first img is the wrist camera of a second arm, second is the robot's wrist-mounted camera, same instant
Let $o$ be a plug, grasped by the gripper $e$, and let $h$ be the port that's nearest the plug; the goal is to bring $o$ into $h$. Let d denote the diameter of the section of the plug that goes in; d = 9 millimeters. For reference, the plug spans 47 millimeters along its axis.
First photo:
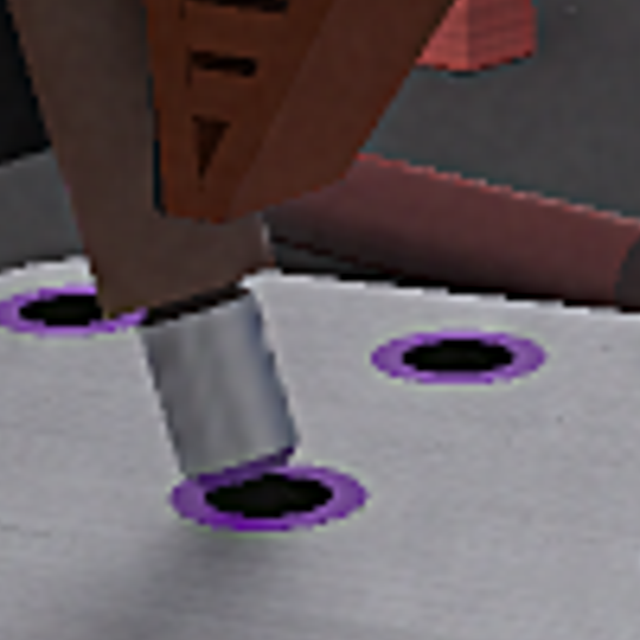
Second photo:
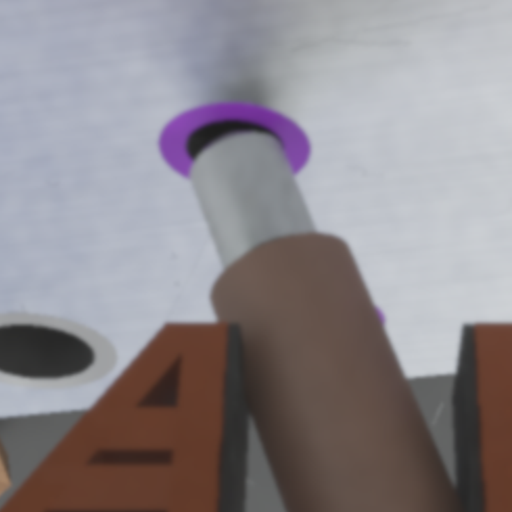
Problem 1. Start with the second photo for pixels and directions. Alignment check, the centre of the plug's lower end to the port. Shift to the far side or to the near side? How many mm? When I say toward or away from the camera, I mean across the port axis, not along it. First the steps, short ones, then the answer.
The second photo: tip at (232, 153), port at (234, 148)
The first photo: tip at (246, 476), port at (268, 496)
Let g be the gap along the axis, d the offset away from the second photo's camera, and s the offset to the right in the second photo
s ≈ -0.2 mm
In the second photo it looks 0.5 mm out along the axis: 0.82 g + 0.57 d = 0.5
In the first photo it looks -1.6 mm across the axis (right is positive): 0.7 d - 0.71 s = -1.6
Solving: g = 2.3 mm, d = -2.5 mm
=> far side, 2.5 mm

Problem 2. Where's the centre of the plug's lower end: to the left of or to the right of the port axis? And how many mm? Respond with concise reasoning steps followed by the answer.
Tip at (232, 153), port at (234, 148)
Gap along the axis ≈ 2.3 mm
Pushed straight in, it lands at (233, 133)
Its miss has a component of 2.6 px left
Scale that way ≈ 10.63 px/mm
Offset = 2.6 / 10.63 = 0.2 mm
=> left, 0.2 mm

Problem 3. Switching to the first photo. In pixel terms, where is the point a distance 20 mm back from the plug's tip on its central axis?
(166, 213)

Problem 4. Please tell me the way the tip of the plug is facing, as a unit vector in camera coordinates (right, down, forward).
[0.29, 0.96, -0.01]

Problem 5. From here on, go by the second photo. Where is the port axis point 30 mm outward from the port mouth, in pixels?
(217, 444)

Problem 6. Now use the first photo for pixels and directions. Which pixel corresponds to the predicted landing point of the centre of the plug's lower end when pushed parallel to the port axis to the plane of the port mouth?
(247, 505)

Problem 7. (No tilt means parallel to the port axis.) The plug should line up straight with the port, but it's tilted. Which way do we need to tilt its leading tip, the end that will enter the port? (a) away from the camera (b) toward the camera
a

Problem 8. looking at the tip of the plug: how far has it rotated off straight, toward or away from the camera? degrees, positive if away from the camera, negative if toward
-14°

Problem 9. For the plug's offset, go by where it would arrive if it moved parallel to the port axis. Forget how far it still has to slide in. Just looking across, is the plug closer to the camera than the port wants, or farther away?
closer
